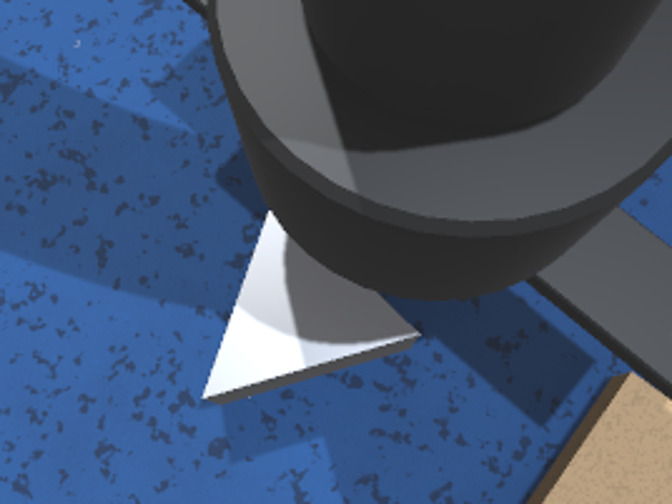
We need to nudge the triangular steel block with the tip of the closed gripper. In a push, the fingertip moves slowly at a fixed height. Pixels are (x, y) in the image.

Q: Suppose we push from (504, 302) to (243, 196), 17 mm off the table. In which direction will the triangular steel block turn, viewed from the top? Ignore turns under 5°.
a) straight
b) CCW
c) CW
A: b
